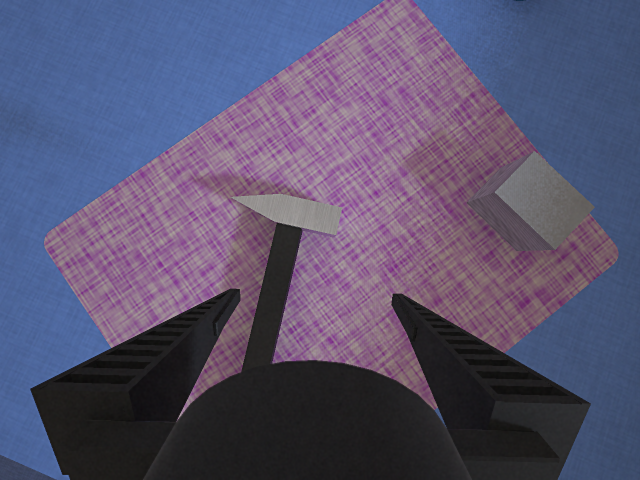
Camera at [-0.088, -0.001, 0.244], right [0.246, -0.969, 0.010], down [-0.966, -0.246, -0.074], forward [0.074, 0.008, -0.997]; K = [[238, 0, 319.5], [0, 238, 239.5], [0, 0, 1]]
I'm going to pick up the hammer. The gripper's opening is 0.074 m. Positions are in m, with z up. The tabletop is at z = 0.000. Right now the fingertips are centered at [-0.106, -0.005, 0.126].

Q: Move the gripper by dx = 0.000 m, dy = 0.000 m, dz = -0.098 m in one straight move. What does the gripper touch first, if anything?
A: Nothing

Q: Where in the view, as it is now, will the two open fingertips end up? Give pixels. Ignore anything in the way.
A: [275, 277] and [357, 280]
